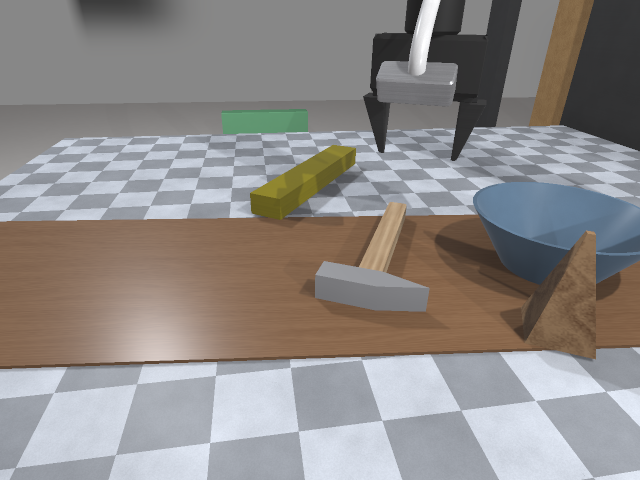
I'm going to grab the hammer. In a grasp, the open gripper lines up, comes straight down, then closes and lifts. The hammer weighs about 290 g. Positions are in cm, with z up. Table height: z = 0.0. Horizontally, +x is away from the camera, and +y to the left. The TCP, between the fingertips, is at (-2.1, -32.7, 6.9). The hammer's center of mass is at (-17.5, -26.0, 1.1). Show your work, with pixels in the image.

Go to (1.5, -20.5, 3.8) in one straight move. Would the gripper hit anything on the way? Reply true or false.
Path of the gripper's tip: (416, 156) to (304, 172)
Height above the table: 6.9 cm to 3.8 cm
Nothing is in the way.
Answer: false
